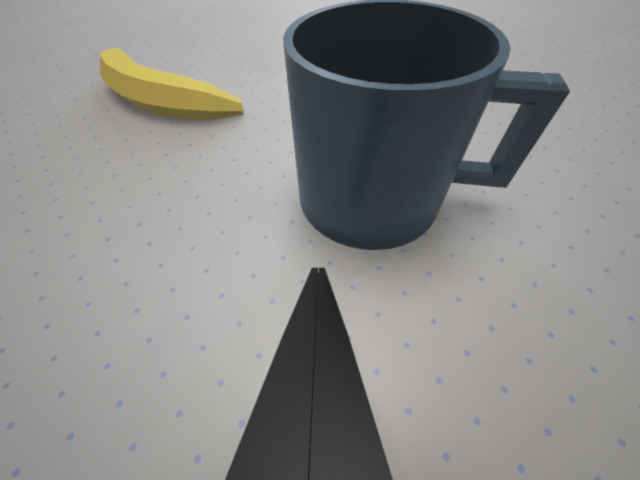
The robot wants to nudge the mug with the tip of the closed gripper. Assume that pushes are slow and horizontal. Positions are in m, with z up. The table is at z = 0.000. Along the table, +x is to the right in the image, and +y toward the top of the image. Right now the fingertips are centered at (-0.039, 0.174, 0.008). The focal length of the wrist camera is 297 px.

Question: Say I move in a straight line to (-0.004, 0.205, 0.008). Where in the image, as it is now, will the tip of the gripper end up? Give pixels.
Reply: (386, 225)

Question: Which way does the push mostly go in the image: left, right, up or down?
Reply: right

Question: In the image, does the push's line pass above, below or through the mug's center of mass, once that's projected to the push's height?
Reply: Below it

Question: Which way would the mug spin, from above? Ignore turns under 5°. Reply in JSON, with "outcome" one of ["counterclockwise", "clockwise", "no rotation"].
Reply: {"outcome": "counterclockwise"}

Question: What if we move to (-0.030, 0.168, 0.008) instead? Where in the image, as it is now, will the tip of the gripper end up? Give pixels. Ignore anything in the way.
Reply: (339, 290)
